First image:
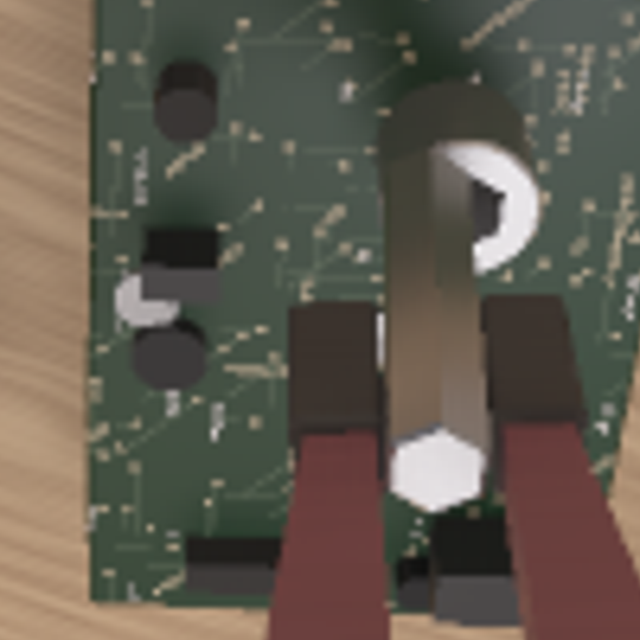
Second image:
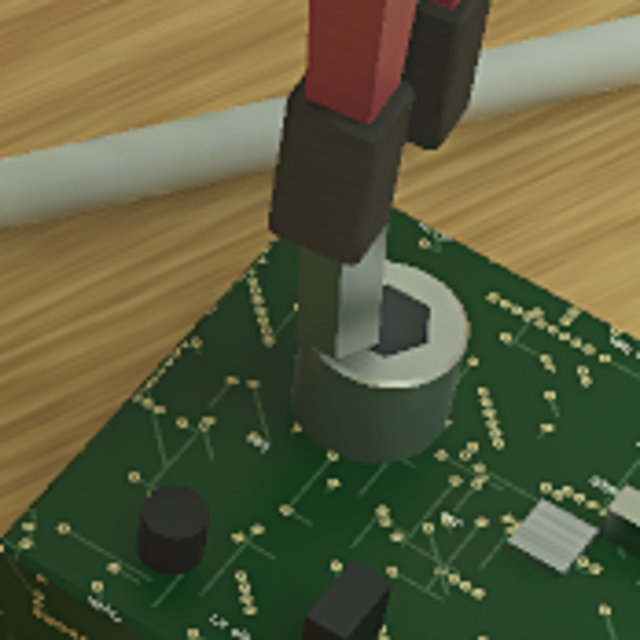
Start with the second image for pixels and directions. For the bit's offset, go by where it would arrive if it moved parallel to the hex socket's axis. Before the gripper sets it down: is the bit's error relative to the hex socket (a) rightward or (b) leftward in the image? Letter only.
b
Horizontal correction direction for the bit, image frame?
right
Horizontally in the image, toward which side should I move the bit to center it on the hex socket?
The right.
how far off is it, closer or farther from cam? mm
closer, 2 mm
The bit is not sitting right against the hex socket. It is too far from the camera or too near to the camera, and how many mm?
Too near to the camera, by 2 mm.
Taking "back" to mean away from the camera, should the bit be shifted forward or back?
back
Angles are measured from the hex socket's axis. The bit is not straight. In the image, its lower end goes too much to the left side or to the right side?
right
